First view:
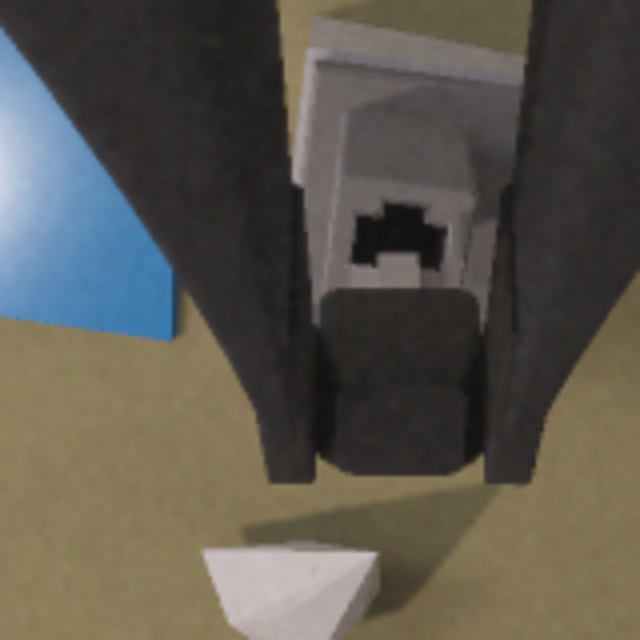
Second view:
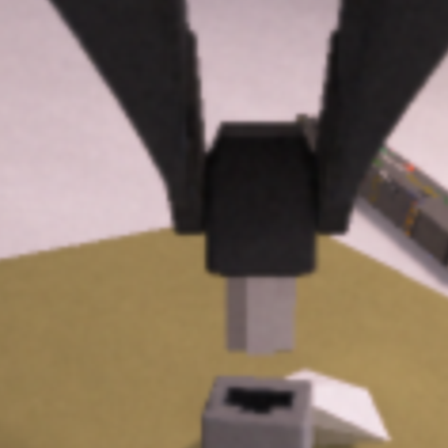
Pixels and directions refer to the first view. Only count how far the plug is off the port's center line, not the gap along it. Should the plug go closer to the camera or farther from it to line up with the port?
Closer
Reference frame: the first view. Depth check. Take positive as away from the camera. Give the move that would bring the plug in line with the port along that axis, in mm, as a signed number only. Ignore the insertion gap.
-3.1
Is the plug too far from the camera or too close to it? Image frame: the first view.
Too far from the camera, by 3.1 mm.
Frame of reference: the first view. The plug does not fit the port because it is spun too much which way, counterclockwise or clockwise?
counterclockwise
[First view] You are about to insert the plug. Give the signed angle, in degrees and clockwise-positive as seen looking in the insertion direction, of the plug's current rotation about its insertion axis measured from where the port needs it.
-7.9°
